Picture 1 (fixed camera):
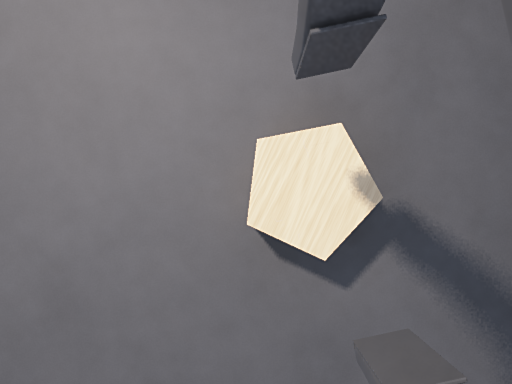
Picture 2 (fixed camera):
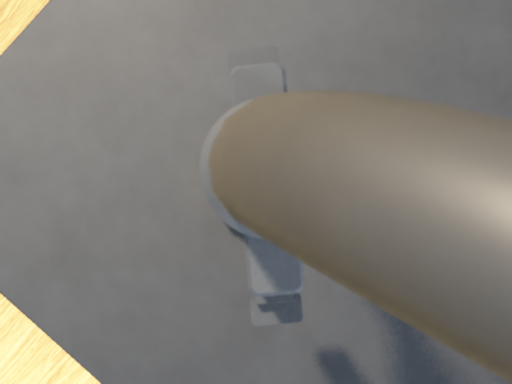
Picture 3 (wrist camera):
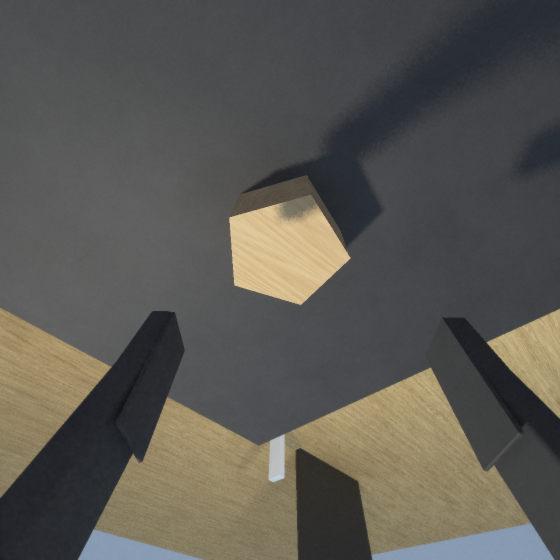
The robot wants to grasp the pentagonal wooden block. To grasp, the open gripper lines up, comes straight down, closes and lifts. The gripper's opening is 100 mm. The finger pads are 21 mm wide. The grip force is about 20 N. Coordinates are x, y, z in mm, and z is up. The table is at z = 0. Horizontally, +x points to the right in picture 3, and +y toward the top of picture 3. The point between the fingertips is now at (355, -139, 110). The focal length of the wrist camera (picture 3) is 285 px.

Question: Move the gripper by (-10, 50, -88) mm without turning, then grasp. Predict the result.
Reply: The fingers miss it, and close on air.
